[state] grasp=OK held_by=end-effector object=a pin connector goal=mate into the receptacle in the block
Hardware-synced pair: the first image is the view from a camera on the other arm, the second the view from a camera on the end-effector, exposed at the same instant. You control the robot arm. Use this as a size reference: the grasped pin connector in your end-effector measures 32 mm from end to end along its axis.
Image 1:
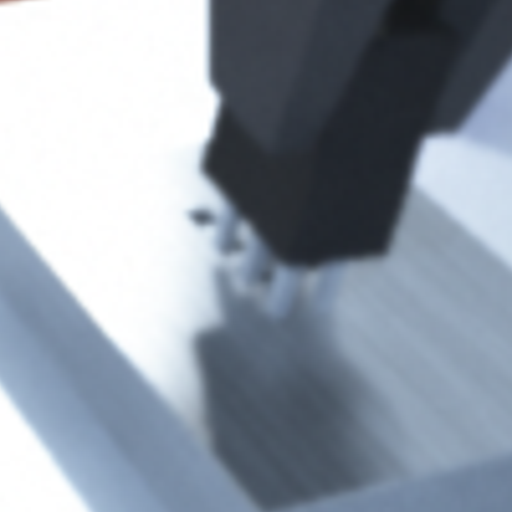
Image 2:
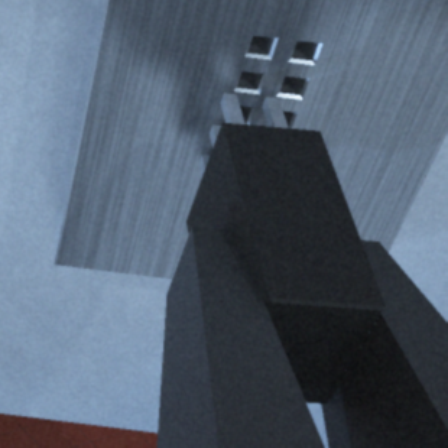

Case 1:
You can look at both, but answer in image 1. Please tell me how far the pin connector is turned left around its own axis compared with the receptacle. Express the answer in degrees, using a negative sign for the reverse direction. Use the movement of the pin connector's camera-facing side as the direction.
1

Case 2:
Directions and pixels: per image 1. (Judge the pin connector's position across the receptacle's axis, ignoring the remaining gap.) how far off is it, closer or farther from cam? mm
closer, 7 mm

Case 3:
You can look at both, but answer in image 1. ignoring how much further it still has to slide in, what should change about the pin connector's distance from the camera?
make it farther

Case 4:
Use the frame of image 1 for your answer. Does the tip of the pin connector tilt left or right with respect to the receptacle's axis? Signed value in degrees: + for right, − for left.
-6

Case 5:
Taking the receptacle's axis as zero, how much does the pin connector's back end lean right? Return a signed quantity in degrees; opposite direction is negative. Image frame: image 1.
6
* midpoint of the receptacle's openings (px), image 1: (251, 239)
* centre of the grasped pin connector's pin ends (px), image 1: (270, 277)
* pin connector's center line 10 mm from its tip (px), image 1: (295, 193)
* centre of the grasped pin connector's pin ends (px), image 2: (237, 131)
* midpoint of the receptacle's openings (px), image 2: (271, 85)
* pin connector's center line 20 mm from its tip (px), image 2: (273, 259)
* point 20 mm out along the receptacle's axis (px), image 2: (300, 202)
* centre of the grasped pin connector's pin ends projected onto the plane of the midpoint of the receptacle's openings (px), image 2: (236, 128)
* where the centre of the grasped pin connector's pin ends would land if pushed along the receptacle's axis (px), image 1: (269, 283)

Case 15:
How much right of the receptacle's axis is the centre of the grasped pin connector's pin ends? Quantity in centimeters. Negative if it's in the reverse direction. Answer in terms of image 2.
-0.5

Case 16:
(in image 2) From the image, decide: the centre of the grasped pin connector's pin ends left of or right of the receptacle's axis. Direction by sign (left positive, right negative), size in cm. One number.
0.5
